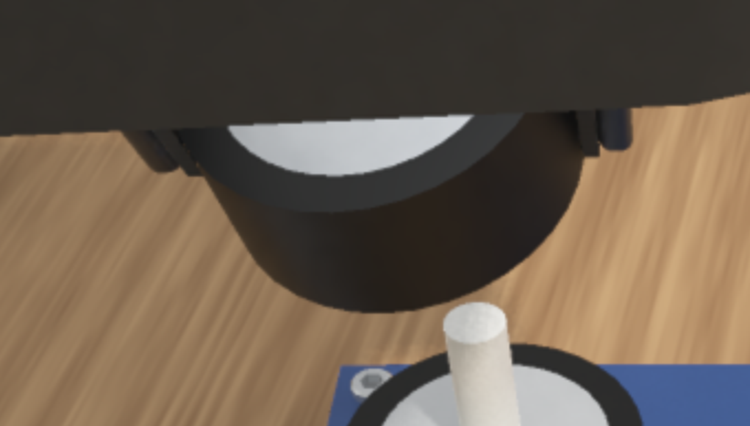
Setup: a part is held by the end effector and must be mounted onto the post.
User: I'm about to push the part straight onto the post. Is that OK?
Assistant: Not yet. Swing the part's top 9.2° right and 13.4° to the far side, pivoting on its lower end. Shift the part 4.3 mm right and 3.4 mm to the far side. Then guide it straight on.
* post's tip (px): (474, 322)
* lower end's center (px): (410, 169)
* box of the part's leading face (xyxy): [235, 34, 585, 317]
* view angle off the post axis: 49.5°
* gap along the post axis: 25.3 mm
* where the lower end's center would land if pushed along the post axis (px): (440, 346)
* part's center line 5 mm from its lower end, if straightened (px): (403, 130)
